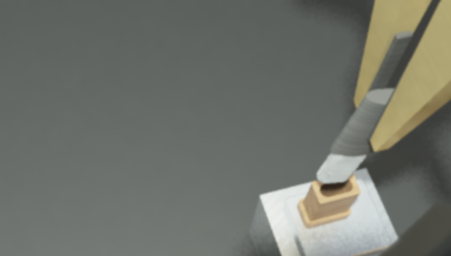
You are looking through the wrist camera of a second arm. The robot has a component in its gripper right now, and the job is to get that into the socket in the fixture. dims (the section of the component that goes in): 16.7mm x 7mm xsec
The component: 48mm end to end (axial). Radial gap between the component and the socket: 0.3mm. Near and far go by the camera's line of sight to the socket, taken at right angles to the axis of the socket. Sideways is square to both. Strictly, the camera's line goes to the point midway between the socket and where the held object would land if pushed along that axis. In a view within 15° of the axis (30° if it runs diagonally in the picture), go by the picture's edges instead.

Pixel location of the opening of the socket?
(336, 187)

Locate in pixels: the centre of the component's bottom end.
(331, 176)

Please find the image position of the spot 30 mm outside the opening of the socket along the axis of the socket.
(356, 153)

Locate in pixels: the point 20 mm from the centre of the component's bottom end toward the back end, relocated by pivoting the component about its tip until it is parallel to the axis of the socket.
(345, 152)

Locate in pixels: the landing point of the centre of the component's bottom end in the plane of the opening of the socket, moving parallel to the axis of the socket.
(324, 191)

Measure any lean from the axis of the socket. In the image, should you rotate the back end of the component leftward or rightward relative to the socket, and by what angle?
Leftward, 6°

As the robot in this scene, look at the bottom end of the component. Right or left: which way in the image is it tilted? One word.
left

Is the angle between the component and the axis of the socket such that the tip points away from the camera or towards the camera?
Towards

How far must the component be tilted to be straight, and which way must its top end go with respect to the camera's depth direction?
13 degrees, top end toward the camera

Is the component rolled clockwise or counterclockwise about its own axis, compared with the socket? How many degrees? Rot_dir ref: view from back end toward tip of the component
2° clockwise

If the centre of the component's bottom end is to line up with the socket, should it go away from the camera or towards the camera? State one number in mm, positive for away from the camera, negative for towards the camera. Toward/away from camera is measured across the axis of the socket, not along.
+5.0
